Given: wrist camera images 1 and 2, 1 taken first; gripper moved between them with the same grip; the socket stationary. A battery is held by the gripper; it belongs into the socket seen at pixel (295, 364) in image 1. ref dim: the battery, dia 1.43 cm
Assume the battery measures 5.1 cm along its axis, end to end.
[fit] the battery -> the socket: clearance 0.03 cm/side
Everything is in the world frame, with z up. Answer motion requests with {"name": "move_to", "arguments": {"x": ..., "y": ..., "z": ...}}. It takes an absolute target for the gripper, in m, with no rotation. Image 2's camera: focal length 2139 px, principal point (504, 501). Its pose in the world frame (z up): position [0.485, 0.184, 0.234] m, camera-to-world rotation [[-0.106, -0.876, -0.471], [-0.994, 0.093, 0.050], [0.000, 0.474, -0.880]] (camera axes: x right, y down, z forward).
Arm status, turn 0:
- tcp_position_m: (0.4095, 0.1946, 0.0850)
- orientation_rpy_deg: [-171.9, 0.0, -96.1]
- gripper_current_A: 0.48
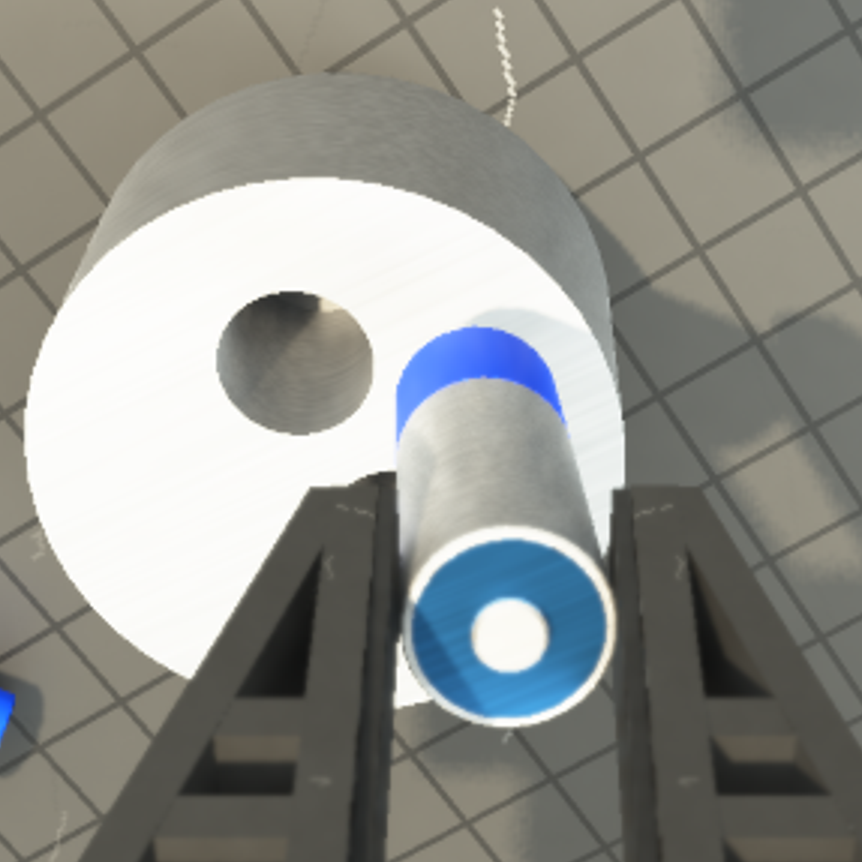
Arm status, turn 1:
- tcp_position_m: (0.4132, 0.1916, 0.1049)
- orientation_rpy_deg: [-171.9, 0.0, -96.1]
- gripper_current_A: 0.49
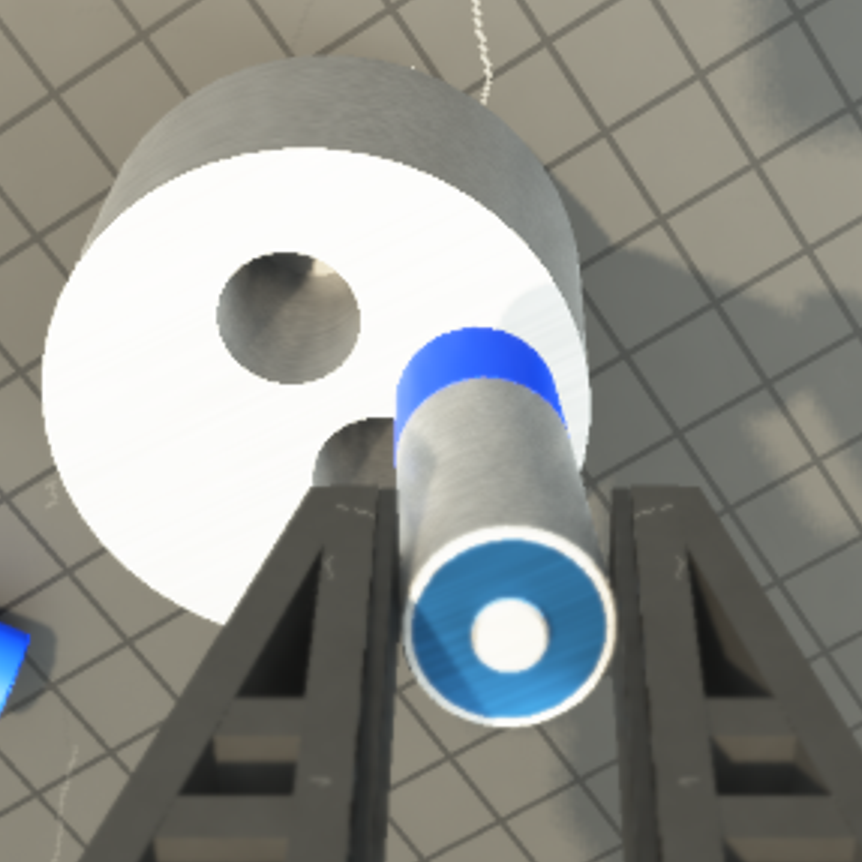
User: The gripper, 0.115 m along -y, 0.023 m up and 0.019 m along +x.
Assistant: {"name": "move_to", "arguments": {"x": 0.4322, "y": 0.0766, "z": 0.1279}}
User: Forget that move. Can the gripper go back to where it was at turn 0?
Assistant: {"name": "move_to", "arguments": {"x": 0.4095, "y": 0.1946, "z": 0.0850}}
